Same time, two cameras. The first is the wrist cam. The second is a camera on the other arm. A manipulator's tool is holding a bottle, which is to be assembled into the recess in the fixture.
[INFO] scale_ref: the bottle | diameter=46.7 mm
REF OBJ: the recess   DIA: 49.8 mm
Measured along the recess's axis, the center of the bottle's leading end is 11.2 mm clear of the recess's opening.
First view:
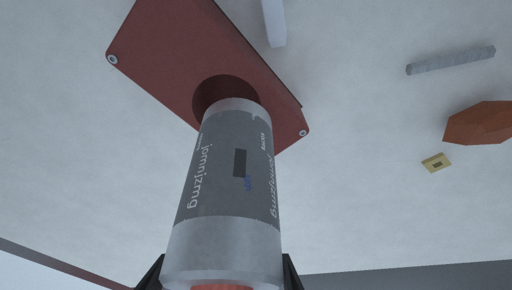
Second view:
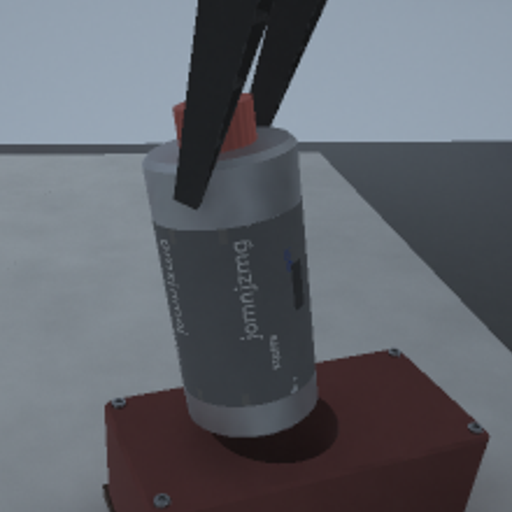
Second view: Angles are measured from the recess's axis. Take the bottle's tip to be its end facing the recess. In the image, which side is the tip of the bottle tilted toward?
Right
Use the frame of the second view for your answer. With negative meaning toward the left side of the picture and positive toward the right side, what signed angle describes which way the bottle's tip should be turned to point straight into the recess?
-11.0°
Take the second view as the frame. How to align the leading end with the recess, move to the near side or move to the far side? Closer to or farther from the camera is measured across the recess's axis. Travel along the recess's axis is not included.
Far side
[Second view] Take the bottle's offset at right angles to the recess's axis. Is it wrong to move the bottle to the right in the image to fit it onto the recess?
No
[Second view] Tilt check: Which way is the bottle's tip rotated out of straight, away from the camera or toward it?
The tip is rotated 3.1° toward the camera.
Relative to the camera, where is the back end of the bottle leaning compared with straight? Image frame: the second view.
Away from the camera
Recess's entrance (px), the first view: [226, 109]
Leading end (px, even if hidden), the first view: [237, 124]
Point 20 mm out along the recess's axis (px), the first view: [223, 123]
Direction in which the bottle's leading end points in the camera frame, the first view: [0.00, -0.74, 0.67]
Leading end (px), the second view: [252, 403]
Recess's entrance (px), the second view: [272, 419]
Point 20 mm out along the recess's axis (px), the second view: [277, 375]
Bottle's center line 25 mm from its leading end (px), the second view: [244, 342]
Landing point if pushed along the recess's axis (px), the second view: [250, 427]
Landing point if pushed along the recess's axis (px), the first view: [238, 116]
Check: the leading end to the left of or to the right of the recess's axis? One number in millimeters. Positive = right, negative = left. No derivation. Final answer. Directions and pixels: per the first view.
9
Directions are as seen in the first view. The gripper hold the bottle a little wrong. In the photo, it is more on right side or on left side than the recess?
Right side
